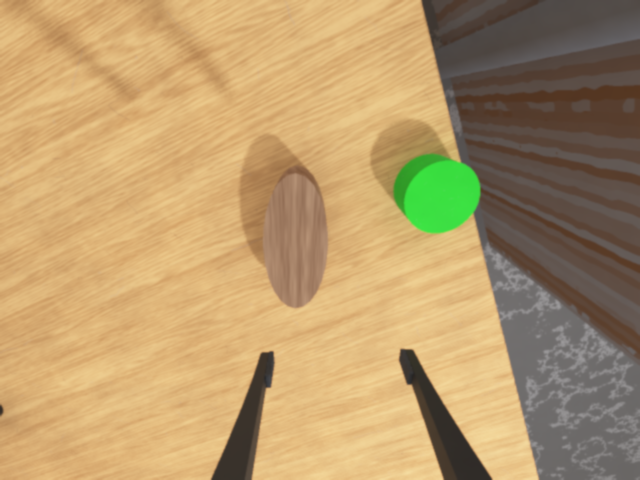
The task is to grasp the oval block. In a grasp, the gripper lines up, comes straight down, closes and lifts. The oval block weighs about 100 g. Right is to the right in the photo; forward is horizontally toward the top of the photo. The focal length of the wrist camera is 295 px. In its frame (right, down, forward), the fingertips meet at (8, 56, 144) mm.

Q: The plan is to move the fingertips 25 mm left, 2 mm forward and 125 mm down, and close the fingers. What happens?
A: It's held firmly, and lifts cleanly.

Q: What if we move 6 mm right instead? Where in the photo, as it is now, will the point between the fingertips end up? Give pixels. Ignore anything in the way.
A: (349, 355)

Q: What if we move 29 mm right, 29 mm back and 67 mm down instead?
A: (368, 313)
